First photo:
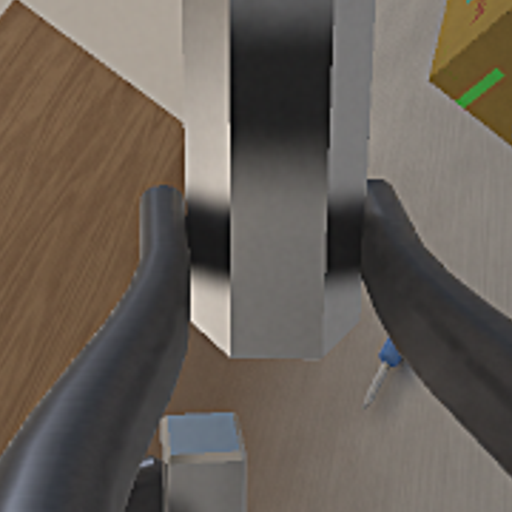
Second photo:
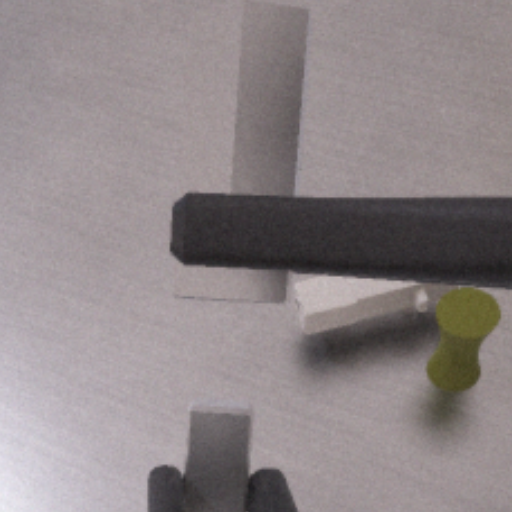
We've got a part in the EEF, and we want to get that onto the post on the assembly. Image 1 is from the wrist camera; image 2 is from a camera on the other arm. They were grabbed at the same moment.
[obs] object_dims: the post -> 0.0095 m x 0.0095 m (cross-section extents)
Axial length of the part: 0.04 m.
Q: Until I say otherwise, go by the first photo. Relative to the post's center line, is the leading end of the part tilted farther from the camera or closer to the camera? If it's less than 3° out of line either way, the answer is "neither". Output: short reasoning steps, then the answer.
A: If it were straight, the part would be seen about 61° from end-on
It's seen about 61° from end-on
Its back end leans 61 - 61 = 0°
=> neither

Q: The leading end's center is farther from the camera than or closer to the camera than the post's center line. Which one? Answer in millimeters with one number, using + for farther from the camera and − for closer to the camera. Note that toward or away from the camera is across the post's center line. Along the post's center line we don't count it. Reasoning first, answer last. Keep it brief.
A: The first photo: leading end at (273, 321), post at (202, 432)
The second photo: leading end at (232, 300), post at (222, 403)
Let g be the gap along the axis, d the offset away from the first photo's camera, and s the offset to the right in the first photo
s ≈ 8.2 mm
In the first photo it looks 12.3 mm out along the axis: 0.82 g + 0.57 d - 0.02 s = 12.3
In the second photo it looks 0.6 mm across the axis (right is positive): -0.99 d + 0.14 s = 0.6
Solving: g = 14.8 mm, d = 0.6 mm
=> +0.6

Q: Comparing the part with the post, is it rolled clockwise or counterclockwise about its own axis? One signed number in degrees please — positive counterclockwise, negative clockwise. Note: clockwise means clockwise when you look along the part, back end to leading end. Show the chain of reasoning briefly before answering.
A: Across its leading end, its midline runs from (208, 339) to (335, 304)
Matched to the post, that would run from (199, 325) to (347, 317)
So it's rolled about 24° counterclockwise
=> +24

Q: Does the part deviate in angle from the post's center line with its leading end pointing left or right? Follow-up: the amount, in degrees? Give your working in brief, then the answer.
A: Leading end at (273, 321)
30 mm back along its center line: (277, 64)
If it were straight, that would be at (277, 64)
The difference has a component of 0.0 px right
At about 9.79 px/mm, that's 0.0 / 9.79 = 0.0 mm
Its back end leans asin(0.0 / 30) = 0° that way
=> 0°
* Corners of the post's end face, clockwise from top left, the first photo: (166, 415), (232, 411), (240, 451), (170, 455)
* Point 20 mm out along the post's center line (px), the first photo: (200, 281)
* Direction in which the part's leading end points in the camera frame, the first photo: [0.02, 0.92, 0.39]
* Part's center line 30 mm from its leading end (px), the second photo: (247, 91)
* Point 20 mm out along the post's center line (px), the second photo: (231, 263)
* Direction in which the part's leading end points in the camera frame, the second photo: [-0.05, 0.98, 0.21]
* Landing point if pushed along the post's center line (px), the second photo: (226, 396)
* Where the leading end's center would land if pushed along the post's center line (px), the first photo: (272, 430)
